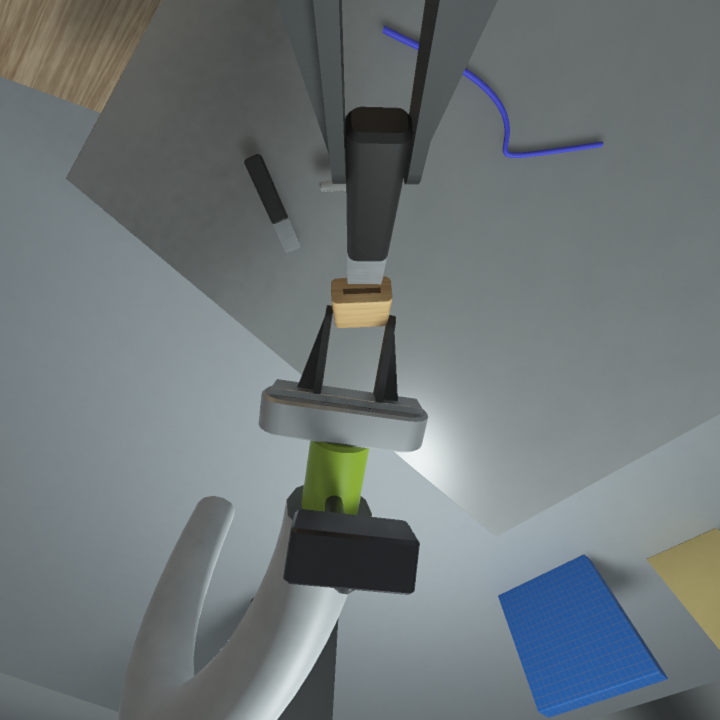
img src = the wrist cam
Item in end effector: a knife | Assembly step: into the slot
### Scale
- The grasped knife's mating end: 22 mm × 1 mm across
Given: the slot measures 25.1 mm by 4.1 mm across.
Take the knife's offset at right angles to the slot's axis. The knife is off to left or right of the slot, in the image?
Right
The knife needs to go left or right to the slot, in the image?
Left
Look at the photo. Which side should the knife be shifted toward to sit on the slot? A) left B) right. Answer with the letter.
A
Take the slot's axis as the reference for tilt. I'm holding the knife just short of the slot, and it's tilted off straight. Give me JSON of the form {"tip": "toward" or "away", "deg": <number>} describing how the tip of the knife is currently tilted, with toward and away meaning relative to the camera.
{"tip": "away", "deg": 6.5}
